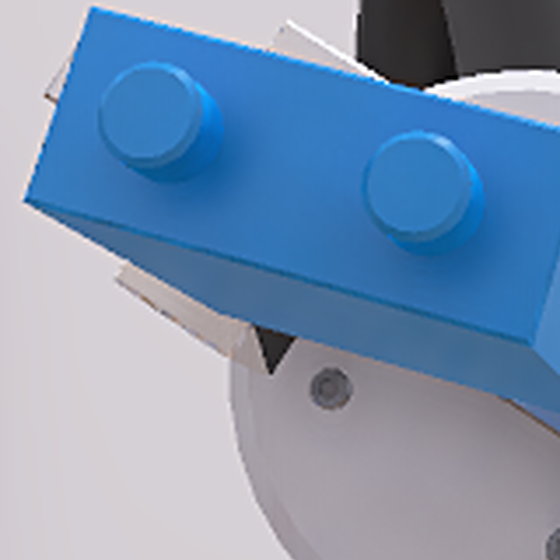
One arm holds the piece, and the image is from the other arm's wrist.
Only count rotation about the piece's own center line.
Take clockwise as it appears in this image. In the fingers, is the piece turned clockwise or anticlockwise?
anticlockwise
